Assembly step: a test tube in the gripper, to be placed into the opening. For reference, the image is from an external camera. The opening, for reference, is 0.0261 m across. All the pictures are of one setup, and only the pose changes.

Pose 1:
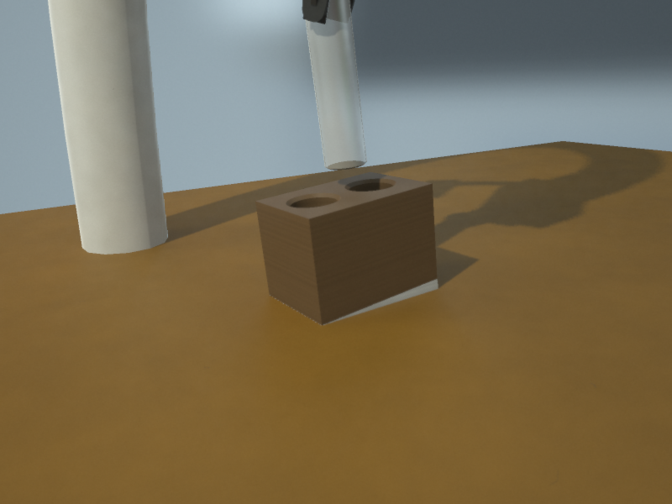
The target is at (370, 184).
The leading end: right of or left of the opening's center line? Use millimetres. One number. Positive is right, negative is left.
-13
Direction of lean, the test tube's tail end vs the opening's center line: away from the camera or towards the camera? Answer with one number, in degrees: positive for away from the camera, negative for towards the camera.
-1
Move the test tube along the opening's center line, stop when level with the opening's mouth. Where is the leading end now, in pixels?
(347, 184)

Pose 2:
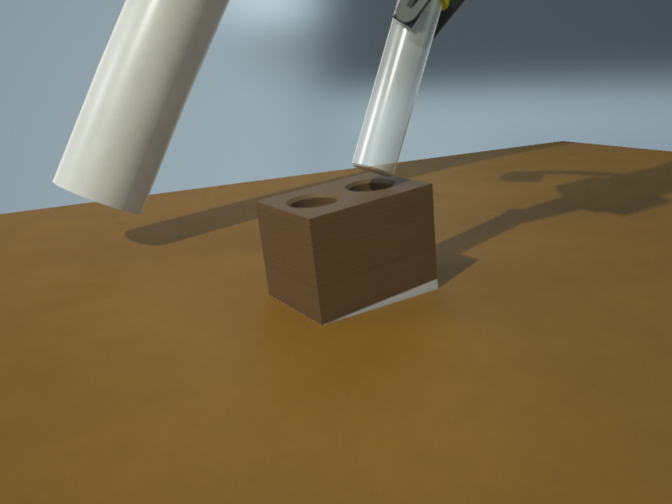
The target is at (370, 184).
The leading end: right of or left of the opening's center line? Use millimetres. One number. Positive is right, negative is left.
2
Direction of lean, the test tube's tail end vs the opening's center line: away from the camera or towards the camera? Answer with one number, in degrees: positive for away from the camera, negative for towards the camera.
18
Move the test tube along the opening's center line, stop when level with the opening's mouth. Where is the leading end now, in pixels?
(373, 187)

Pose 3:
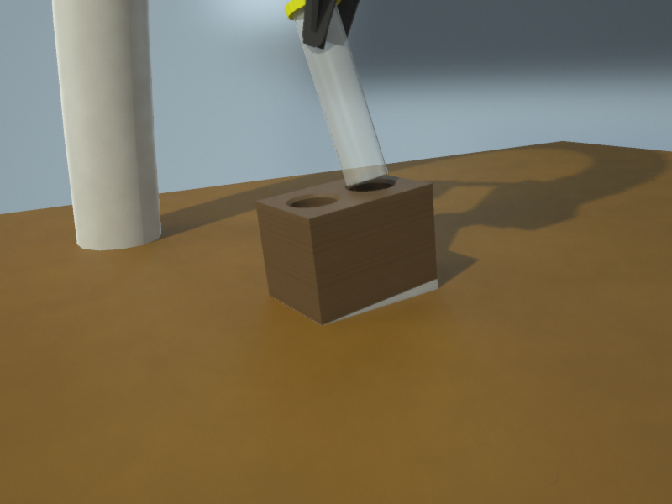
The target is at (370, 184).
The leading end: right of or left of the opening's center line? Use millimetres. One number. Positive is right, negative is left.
-1
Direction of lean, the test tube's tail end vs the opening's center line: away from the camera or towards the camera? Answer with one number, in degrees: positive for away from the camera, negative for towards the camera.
11
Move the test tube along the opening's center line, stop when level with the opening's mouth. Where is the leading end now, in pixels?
(368, 186)

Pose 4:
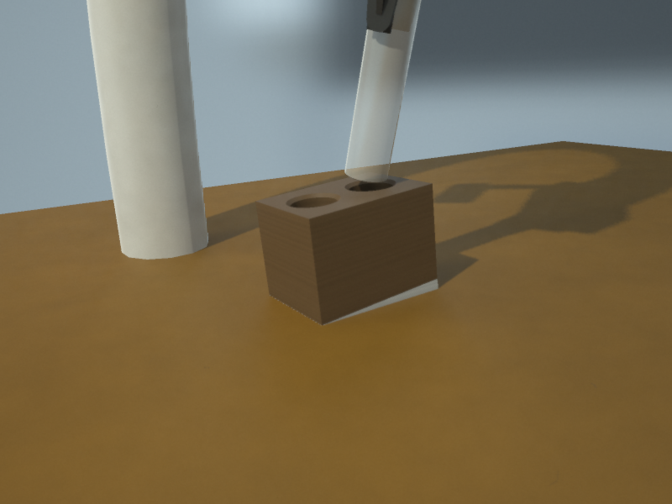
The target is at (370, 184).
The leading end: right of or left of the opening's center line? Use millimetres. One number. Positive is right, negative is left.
-2
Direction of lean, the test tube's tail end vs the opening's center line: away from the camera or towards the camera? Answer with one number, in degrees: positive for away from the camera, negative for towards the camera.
-6
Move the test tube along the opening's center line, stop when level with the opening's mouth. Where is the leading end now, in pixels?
(366, 186)

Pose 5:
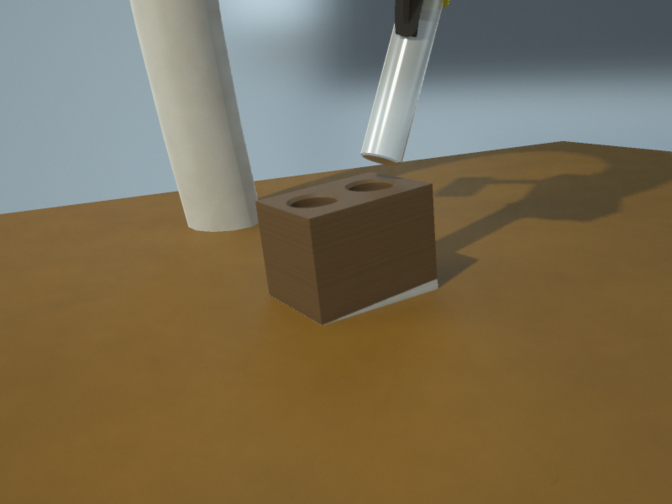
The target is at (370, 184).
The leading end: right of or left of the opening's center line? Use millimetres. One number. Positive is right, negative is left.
7
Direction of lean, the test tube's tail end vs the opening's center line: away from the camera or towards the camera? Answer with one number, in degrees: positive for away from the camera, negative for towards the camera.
21
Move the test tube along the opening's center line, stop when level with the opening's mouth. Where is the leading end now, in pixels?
(382, 180)

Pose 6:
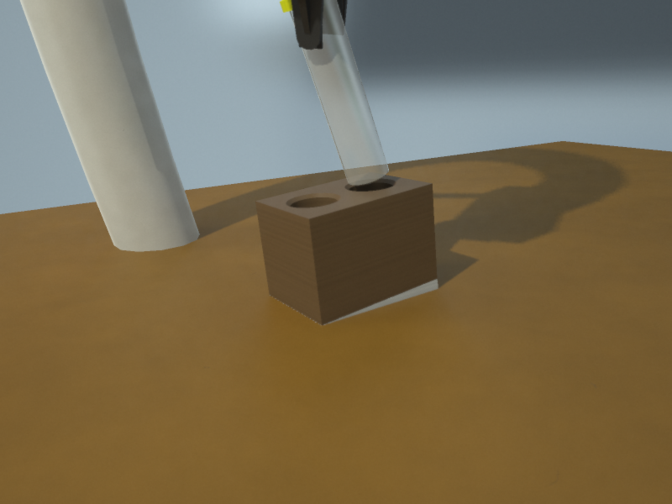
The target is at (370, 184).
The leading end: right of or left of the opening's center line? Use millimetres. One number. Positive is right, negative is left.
-1
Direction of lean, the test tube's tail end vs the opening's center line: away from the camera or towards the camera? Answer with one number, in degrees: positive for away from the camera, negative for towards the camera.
-7
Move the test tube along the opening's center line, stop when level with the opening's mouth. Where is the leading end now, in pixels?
(369, 184)
